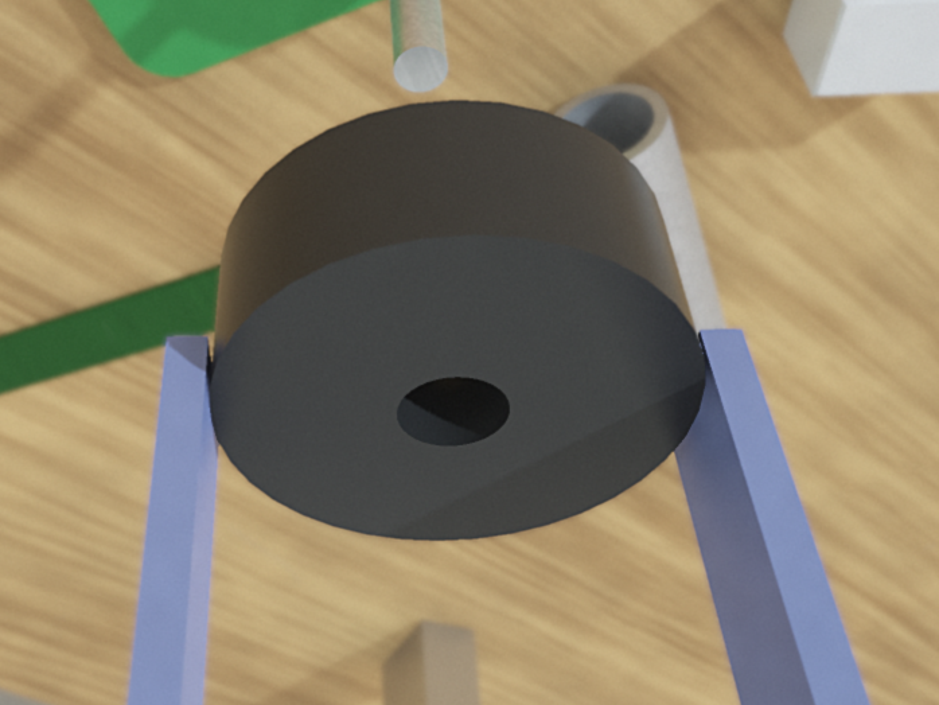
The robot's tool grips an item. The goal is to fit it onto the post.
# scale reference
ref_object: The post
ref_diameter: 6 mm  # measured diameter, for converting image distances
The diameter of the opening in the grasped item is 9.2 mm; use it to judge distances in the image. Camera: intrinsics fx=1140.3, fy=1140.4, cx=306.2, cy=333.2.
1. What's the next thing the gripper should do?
It's lined up and straight, so push it straight on.
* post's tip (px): [420, 69]
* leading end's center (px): [440, 276]
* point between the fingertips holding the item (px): [447, 376]
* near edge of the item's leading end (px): [424, 99]
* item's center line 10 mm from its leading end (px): [448, 361]
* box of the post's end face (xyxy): [393, 46, 448, 92]
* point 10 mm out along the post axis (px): [425, 125]
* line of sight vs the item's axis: 46 degrees
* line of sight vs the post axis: 35 degrees
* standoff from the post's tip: 33.1 mm
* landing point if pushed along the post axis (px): [420, 64]
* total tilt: 1 degree
